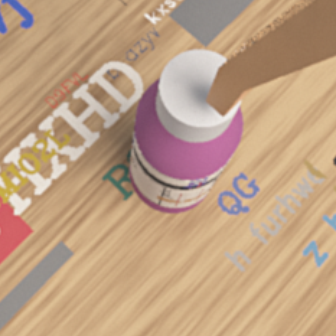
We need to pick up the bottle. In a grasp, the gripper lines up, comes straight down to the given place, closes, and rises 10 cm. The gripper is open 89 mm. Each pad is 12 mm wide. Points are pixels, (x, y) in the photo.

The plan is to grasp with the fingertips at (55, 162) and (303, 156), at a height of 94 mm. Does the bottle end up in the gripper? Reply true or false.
false
